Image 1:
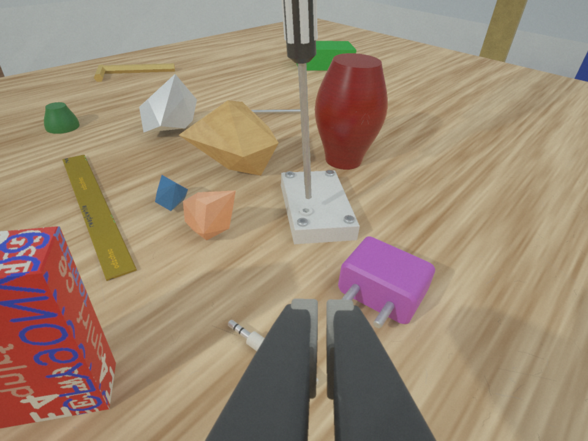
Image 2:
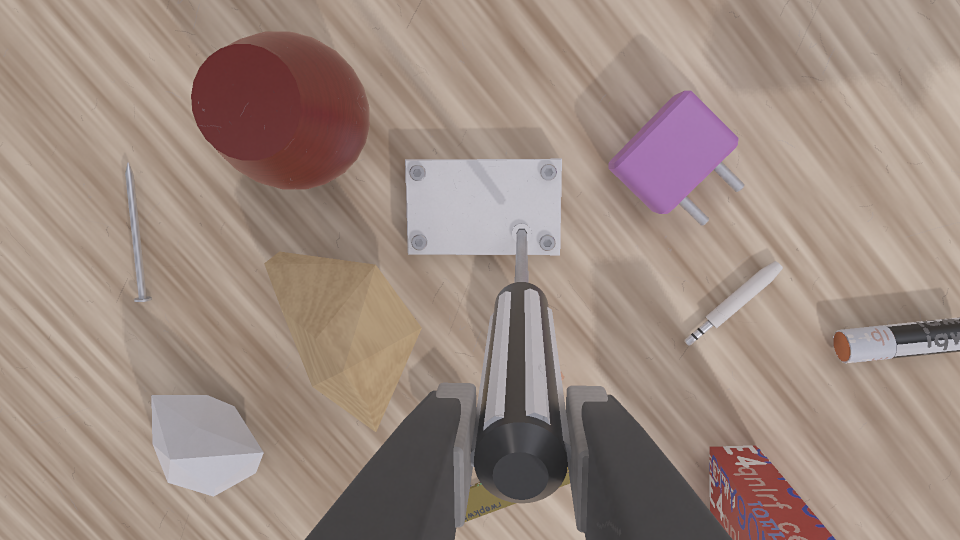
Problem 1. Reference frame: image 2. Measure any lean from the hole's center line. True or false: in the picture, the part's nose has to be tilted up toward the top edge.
False

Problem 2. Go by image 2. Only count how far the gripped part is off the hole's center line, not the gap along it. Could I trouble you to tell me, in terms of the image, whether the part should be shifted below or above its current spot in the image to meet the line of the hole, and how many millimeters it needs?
Below, 0.9 mm

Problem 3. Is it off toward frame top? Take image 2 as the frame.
Yes
